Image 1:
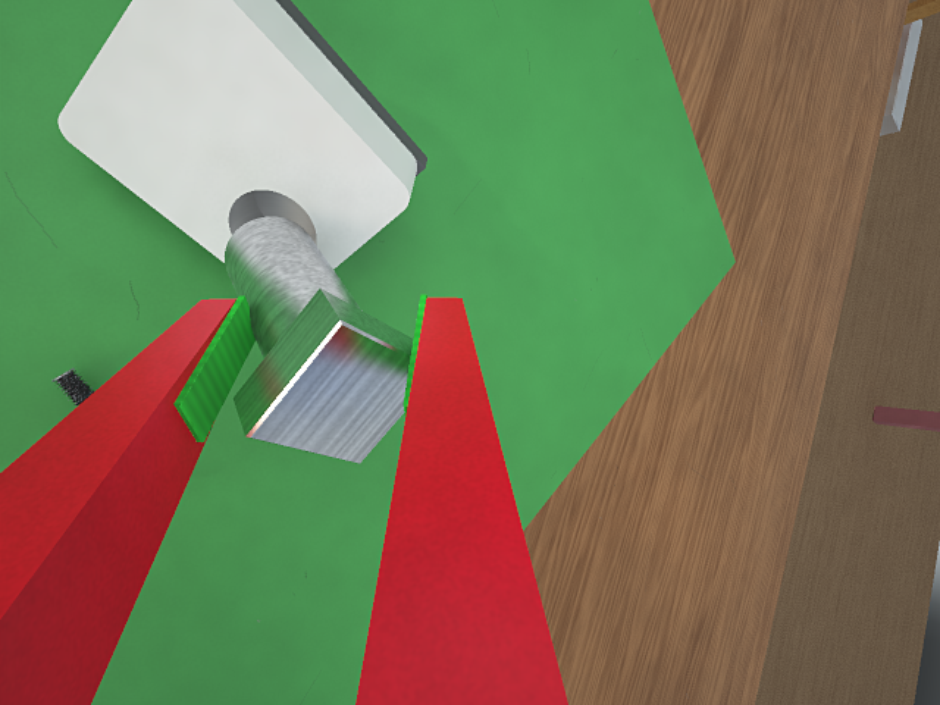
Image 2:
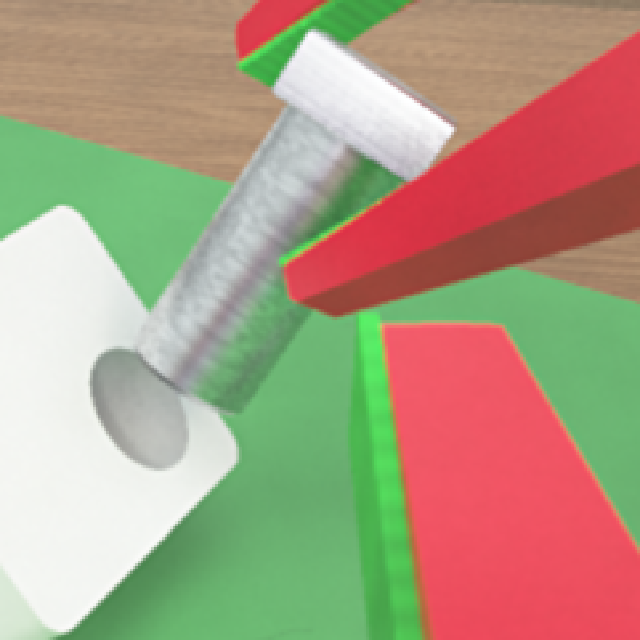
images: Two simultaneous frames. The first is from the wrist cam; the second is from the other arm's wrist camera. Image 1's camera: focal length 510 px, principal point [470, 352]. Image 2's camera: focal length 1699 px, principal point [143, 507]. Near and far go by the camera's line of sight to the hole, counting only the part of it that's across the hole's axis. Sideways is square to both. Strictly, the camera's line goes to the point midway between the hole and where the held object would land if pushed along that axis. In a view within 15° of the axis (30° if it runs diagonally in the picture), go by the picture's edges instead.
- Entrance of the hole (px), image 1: [273, 231]
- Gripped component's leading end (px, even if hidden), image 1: [270, 255]
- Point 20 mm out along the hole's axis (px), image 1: [247, 269]
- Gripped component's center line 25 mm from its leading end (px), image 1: [297, 305]
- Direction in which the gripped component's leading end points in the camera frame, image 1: [-0.50, -0.58, 0.64]
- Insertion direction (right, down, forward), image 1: [0.01, -0.64, 0.77]
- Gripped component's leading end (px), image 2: [185, 380]
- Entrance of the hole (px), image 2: [140, 408]
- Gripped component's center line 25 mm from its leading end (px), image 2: [267, 258]
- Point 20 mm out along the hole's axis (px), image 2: [222, 358]
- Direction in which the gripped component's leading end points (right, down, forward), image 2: [-0.54, 0.79, 0.31]
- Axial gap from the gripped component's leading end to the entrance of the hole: 9.4 mm
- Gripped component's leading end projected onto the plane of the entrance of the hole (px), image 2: [147, 402]
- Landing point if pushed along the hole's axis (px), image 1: [281, 238]
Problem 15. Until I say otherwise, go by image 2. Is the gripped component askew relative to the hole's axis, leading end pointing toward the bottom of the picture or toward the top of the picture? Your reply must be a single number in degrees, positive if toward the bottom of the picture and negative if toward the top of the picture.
24.1
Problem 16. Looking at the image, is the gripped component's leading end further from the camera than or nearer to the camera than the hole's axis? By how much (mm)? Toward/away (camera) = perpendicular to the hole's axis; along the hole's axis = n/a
2.7 mm further
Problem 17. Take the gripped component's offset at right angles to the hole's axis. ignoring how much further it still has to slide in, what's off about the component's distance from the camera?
it's too far
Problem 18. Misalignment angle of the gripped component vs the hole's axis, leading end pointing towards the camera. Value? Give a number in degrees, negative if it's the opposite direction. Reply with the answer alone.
20.2
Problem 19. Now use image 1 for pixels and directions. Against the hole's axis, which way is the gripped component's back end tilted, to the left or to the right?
Right
